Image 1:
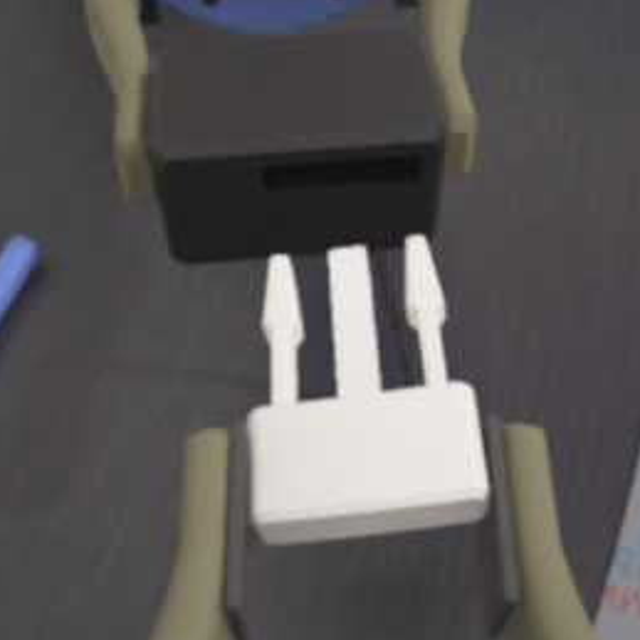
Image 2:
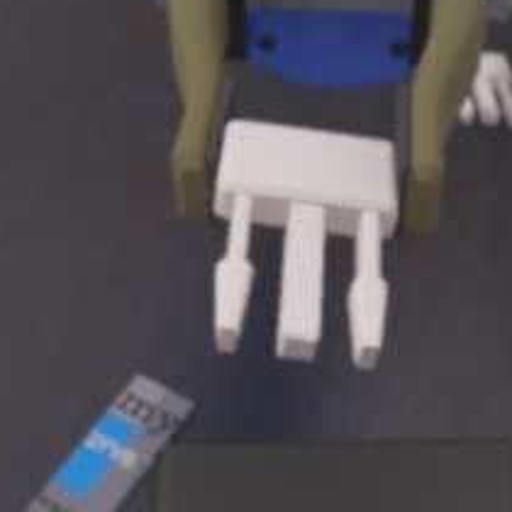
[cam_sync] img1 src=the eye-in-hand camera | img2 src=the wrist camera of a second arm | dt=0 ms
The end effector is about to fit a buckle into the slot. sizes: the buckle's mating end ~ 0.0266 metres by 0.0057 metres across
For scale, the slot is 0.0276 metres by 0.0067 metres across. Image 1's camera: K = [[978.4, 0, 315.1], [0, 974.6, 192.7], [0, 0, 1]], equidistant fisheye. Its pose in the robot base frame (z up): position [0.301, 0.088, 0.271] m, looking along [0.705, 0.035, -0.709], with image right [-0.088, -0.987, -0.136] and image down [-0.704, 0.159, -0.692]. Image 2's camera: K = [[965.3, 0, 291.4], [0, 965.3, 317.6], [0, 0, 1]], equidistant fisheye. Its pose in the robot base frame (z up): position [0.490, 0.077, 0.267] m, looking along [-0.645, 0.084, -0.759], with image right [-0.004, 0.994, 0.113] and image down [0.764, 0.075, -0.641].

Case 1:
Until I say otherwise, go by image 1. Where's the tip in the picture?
(348, 258)
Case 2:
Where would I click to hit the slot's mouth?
(342, 174)
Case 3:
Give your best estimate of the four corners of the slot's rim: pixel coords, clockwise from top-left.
(261, 166), (423, 154), (420, 182), (263, 194)
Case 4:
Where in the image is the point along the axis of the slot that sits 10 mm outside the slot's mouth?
(349, 217)
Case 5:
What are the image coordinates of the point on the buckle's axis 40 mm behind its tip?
(367, 483)
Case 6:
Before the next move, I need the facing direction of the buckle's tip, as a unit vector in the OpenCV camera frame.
[-0.04, -0.69, 0.72]
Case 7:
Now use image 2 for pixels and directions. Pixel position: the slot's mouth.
(288, 467)
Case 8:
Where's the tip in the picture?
(297, 348)
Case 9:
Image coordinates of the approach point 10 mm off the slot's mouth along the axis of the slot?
(289, 409)
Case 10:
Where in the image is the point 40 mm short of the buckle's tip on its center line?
(308, 167)
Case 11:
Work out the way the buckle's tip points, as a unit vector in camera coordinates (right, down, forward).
[-0.05, 0.78, -0.63]
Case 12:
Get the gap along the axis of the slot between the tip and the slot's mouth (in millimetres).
20.1 mm
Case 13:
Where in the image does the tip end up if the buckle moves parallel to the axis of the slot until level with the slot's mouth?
(297, 461)
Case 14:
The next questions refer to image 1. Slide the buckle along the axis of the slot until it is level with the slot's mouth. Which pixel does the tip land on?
(335, 168)
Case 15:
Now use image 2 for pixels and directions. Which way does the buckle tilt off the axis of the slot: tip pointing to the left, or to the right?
Left
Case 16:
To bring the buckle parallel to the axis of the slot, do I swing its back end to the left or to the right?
Left
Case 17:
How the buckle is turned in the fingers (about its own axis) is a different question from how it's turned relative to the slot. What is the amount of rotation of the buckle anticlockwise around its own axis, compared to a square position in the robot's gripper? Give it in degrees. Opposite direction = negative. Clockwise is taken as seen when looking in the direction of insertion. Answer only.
9
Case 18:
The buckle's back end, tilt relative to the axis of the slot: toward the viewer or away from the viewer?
Toward
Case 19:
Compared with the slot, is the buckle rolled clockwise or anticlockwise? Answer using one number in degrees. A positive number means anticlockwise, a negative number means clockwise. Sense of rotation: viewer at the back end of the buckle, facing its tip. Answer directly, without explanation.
8
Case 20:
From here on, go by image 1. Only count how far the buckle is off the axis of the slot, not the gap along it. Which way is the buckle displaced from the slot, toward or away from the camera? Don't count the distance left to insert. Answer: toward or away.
toward
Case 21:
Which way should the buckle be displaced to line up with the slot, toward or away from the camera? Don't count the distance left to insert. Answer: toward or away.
away
